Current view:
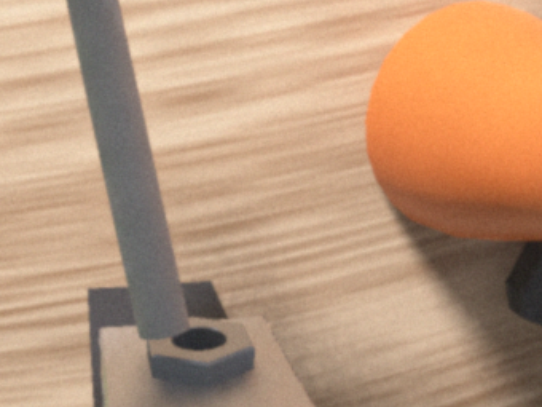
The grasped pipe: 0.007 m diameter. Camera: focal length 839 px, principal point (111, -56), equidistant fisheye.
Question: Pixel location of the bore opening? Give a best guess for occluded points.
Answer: (199, 338)
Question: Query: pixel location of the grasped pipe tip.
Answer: (164, 331)
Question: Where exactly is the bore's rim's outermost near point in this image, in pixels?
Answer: (200, 350)
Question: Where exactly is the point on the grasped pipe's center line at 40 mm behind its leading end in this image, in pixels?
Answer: (102, 47)
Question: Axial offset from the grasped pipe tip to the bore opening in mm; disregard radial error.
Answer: 3.4 mm
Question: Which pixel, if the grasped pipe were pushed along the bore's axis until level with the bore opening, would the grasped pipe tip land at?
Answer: (165, 352)
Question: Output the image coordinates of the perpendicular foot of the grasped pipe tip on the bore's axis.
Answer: (199, 317)
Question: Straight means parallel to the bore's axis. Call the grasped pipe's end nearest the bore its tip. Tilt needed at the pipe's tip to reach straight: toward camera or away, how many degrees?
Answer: Away, 8°
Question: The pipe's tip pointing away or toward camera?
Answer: toward
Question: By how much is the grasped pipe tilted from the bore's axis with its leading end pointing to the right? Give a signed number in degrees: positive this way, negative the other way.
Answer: 11
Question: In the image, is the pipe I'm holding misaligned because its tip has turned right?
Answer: Yes
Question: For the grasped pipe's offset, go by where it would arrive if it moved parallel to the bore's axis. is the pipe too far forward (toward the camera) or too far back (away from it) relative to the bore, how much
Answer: too far forward, 4.4 mm
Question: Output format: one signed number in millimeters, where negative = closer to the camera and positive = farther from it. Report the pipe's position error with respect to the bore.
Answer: -4.4
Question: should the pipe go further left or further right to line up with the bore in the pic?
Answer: further right
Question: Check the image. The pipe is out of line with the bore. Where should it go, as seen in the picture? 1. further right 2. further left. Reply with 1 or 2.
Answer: 1
